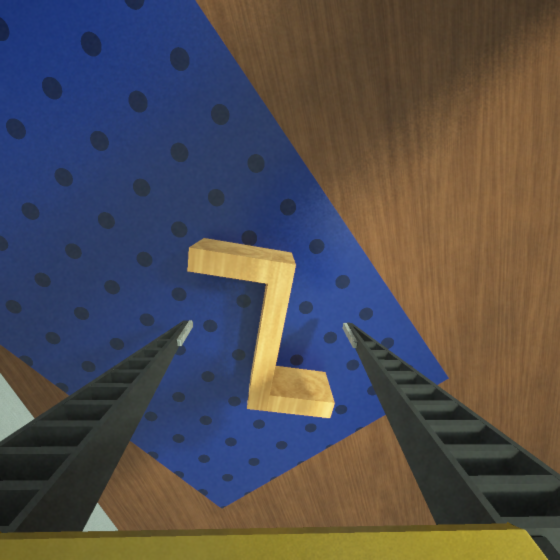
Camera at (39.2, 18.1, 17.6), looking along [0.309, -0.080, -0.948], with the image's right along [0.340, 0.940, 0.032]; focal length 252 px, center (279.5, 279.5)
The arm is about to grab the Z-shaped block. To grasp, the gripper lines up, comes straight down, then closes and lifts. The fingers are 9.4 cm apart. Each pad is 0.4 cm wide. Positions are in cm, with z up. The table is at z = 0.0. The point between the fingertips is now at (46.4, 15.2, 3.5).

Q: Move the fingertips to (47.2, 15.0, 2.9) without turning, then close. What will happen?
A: It's held firmly, and lifts cleanly.
